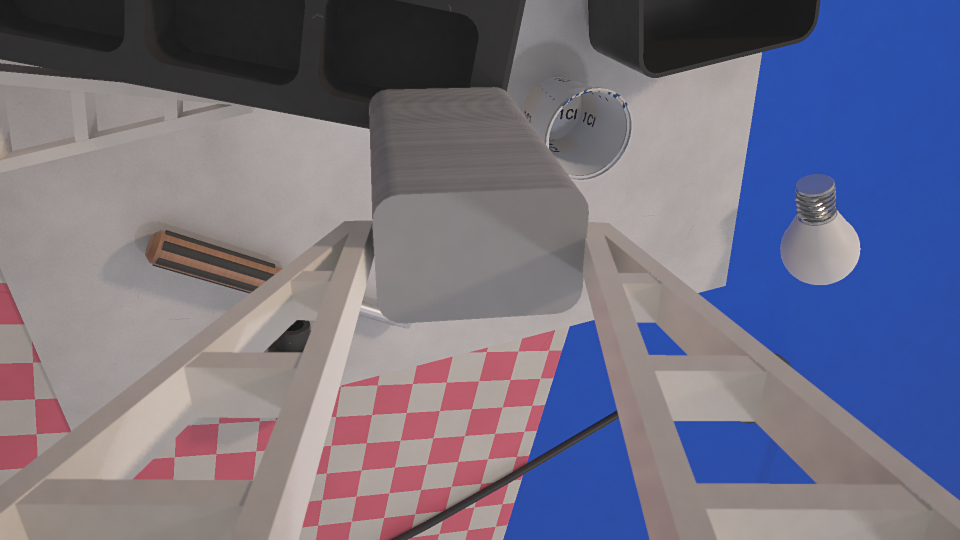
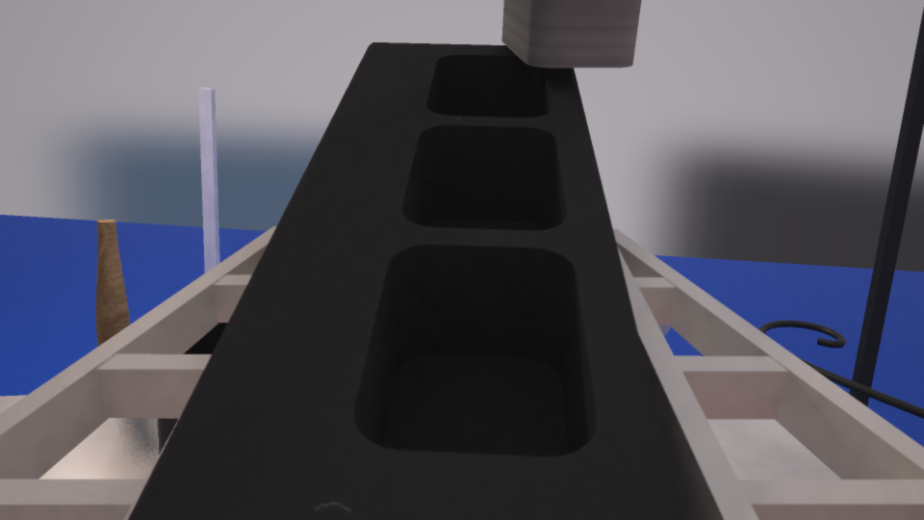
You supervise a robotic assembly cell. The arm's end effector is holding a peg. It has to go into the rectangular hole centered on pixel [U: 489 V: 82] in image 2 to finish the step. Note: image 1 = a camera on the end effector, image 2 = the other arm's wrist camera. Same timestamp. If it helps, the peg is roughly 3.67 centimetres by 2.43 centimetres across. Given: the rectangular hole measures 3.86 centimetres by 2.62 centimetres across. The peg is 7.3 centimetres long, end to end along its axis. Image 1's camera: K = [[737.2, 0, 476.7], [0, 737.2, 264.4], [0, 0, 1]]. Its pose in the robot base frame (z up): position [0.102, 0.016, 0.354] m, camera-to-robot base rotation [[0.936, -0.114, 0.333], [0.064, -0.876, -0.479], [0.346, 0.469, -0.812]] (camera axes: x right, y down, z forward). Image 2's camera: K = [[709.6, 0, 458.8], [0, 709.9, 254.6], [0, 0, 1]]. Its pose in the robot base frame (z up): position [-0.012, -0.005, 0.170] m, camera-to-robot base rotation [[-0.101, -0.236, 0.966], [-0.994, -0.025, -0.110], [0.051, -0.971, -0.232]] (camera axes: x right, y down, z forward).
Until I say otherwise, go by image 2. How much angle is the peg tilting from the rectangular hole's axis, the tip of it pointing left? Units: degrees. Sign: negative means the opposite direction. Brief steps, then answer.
Tip at x=562, y=51
10 mm back along its center line: x=566, y=8
If it were straight, that would be at x=566, y=9
The difference has a component of 0.3 px right
At about 4.34 px/mm, that's 0.3 / 4.34 = 0.1 mm
Its rear end leans asin(0.1 / 10) = 1° that way, so its tip points left
So: 1
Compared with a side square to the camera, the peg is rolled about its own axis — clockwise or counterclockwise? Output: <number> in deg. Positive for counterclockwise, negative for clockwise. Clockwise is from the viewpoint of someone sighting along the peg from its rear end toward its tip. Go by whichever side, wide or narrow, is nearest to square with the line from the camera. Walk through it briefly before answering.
Across its tip, its midline runs from x=513, y=51 to x=611, y=52
Square to the camera, that would run from x=512, y=49 to x=614, y=54
So it's rolled about 16° counterclockwise
So: 16
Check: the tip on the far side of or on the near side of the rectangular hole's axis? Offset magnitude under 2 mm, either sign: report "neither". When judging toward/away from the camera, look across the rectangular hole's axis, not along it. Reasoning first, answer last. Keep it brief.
Tip at x=562, y=51, rectangular hole at x=489, y=82
Gap along the axis ≈ 2.8 mm
Pushed straight in, it lands at x=561, y=63
Its miss has a component of 22.3 px to the far side
Scale that way ≈ 1.46 px/mm
Offset = 22.3 / 1.46 = 15.3 mm
So: far side
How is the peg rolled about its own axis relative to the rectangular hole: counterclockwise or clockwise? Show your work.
Across its tip, its midline runs from x=513, y=51 to x=611, y=52
Matched to the rectangular hole, that would run from x=512, y=50 to x=614, y=53
So it's rolled about 11° counterclockwise
So: counterclockwise
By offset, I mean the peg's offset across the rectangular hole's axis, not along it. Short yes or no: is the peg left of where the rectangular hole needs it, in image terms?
No
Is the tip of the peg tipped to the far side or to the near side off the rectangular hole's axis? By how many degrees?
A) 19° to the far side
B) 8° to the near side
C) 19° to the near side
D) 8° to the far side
B
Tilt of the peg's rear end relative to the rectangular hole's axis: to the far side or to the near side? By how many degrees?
8° to the far side
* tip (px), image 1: x=441, y=135
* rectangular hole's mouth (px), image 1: x=397, y=56
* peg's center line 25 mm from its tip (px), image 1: x=452, y=166
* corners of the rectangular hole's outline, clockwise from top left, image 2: x=438, y=54, x=544, y=56, x=553, y=118, x=423, y=114
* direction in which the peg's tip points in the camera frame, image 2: [-0.03, 0.90, 0.44]
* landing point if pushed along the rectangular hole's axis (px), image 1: x=442, y=132
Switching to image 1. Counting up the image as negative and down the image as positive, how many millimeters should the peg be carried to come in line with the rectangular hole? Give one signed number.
-19.6 mm
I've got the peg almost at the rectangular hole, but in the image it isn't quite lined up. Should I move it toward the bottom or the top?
top
